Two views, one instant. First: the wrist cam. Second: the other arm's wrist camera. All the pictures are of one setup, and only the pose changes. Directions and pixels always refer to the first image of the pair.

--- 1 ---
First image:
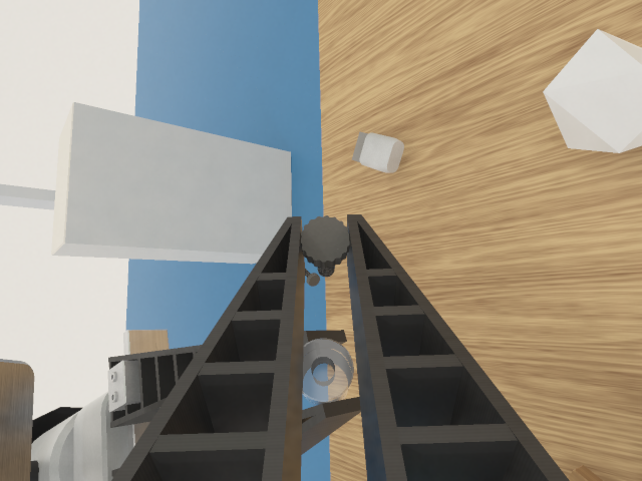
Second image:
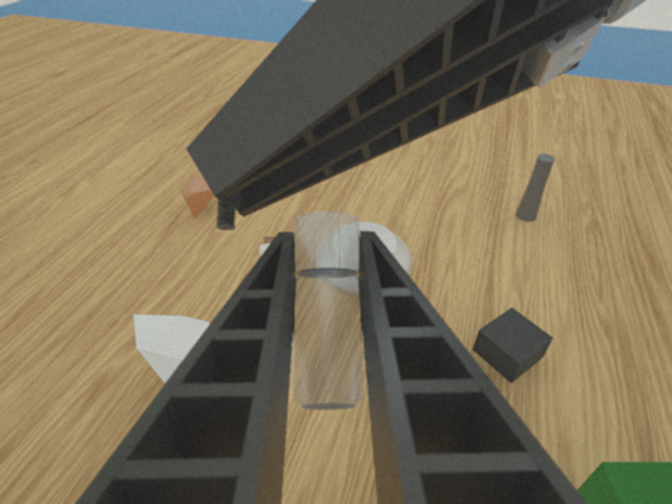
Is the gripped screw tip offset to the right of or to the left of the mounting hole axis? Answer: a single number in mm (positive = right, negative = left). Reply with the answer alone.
1

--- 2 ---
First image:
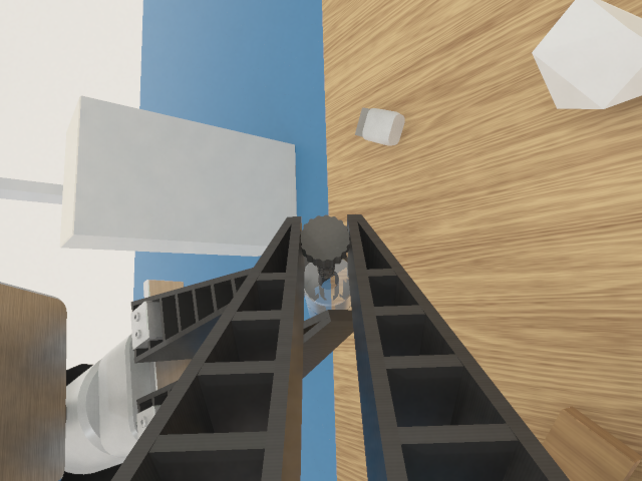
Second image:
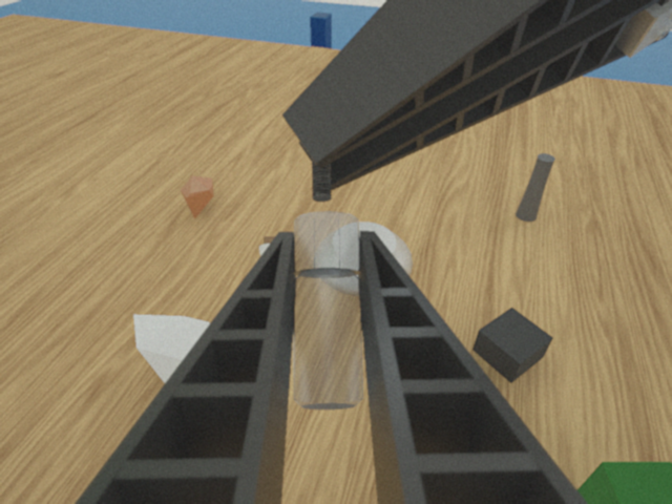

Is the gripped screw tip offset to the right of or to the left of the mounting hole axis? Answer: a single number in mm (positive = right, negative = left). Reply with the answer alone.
-1
